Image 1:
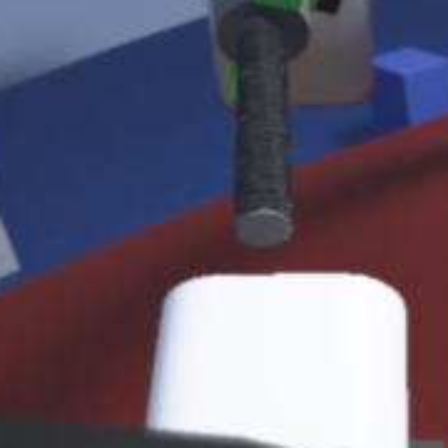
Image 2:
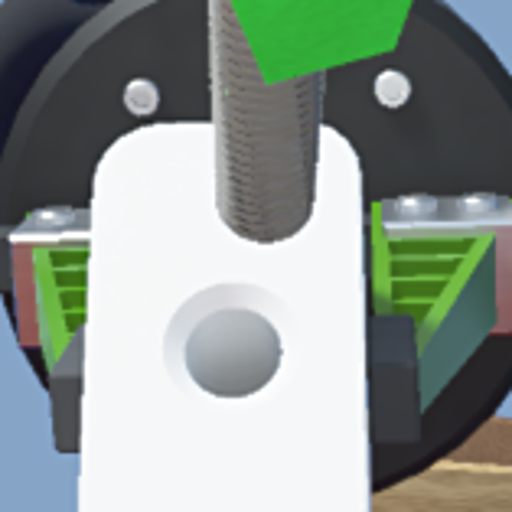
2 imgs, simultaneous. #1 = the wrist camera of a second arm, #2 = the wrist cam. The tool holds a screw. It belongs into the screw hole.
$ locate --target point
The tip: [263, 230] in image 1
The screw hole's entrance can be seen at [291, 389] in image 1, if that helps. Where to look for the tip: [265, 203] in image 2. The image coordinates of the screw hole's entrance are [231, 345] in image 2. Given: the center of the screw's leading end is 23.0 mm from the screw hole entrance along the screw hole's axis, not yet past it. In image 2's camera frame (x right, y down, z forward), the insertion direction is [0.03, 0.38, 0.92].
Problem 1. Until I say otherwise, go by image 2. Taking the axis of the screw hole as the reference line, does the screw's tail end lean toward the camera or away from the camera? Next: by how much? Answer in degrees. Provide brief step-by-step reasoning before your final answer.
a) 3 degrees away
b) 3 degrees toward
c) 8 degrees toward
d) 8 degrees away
If it were straight, the screw would be seen about 28° from end-on
It's seen about 31° from end-on
Its tail end leans 31 - 28 = 3° away from the camera, so its tip points toward the camera
Answer: a
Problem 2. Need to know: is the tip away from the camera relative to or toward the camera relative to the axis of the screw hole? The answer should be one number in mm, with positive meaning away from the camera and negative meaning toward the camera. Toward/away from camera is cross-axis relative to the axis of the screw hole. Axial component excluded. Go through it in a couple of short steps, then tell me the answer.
Image 2: tip at [265, 203], screw hole at [231, 345]
Image 1: tip at [263, 230], screw hole at [291, 389]
Let g be the gap along the axis, d the offset away from image 2's camera, and s the offset to the right in image 2
s ≈ 5.1 mm
In image 2 it looks 10.2 mm out along the axis: 0.39 g + 0.92 d - 0.04 s = 10.2
In image 1 it looks 21.0 mm out along the axis: 0.87 g + 0.48 d + 0.03 s = 21.0
Solving: g = 23.1 mm, d = 1.5 mm
Answer: +1.5
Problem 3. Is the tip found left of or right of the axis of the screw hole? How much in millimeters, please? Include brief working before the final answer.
Tip at [265, 203], screw hole at [231, 345]
Gap along the axis ≈ 23.0 mm
Pushed straight in, it lands at [284, 320]
Its miss has a component of 56.5 px right
Scale that way ≈ 11.01 px/mm
Offset = 56.5 / 11.01 = 5.1 mm
Answer: right, 5.1 mm
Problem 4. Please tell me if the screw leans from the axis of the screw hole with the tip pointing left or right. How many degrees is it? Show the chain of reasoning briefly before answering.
Tip at [265, 203]
10 mm back along its center line: [267, 132]
If it were straight, that would be at [255, 139]
The difference has a component of 12.6 px right
At about 13.75 px/mm, that's 12.6 / 13.75 = 0.9 mm
Its tail end leans asin(0.9 / 10) = 5° that way, so its tip points left
Answer: left, 5 degrees
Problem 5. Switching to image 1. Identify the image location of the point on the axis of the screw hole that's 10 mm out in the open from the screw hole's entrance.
[295, 320]
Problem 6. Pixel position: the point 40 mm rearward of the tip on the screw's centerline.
[262, 32]
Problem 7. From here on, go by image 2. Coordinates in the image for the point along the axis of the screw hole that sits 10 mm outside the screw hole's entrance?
[220, 300]
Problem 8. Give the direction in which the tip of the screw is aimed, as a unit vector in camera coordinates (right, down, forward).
[-0.05, 0.44, 0.90]
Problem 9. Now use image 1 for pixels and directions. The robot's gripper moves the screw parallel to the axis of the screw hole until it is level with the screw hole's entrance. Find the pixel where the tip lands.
[249, 380]
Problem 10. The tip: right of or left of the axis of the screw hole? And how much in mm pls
left, 5.1 mm
